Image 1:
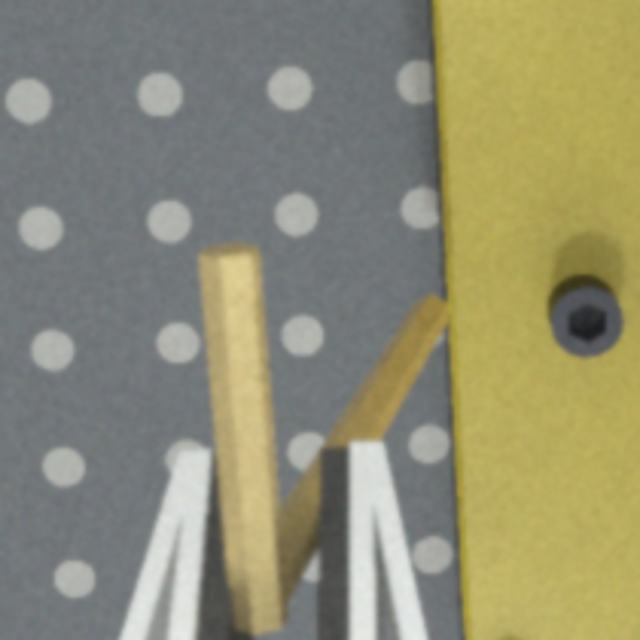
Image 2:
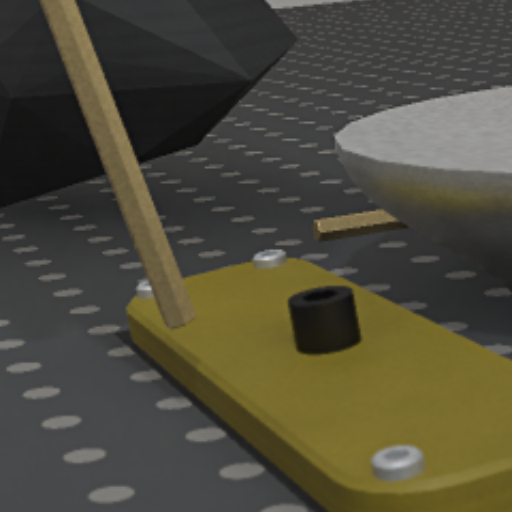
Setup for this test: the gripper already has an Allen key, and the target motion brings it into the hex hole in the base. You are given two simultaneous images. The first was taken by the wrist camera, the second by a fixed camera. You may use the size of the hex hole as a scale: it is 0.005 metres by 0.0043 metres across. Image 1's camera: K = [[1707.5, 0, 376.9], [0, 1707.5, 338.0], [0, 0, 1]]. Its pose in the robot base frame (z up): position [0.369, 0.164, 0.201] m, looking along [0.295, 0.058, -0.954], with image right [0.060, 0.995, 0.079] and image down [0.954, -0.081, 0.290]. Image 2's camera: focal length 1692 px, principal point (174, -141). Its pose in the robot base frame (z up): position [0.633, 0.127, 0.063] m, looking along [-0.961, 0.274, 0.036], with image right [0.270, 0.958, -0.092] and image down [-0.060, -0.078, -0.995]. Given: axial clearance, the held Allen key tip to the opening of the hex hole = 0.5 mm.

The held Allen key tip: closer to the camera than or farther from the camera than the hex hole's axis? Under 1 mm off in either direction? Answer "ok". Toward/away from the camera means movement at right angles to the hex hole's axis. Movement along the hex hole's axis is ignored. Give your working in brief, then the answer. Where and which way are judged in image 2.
Image 2: tip at (181, 322), hex hole at (320, 295)
Image 1: tip at (432, 310), hex hole at (587, 323)
Let g be the gap along the axis, d the offset away from image 2's camera, and s the offset to the right in image 2
s ≈ -17.9 mm
In image 2 it looks -0.3 mm out along the axis: 0.97 g + 0.25 d + 0.01 s = -0.3
In image 1 it looks -7.3 mm out along the axis: 0.31 g - 0.8 d + 0.52 s = -7.3
Solving: g = 0.5 mm, d = -2.3 mm
So: Closer
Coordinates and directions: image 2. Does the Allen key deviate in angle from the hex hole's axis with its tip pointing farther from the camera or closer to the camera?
Farther
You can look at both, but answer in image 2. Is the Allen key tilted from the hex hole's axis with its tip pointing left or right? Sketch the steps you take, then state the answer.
Tip at (181, 322)
30 mm back along its center line: (96, 101)
If it were straight, that would be at (138, 88)
The difference has a component of 43.4 px left
At about 7.94 px/mm, that's 43.4 / 7.94 = 5.5 mm
Its tail end leans asin(5.5 / 30) = 11° that way, so its tip points right
So: Right
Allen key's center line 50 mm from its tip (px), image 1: (335, 469)
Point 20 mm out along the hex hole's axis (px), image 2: (291, 141)
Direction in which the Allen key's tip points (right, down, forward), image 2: [0.36, 0.93, 0.04]
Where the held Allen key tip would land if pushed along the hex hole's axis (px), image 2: (182, 326)
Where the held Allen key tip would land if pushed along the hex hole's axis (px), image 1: (432, 309)
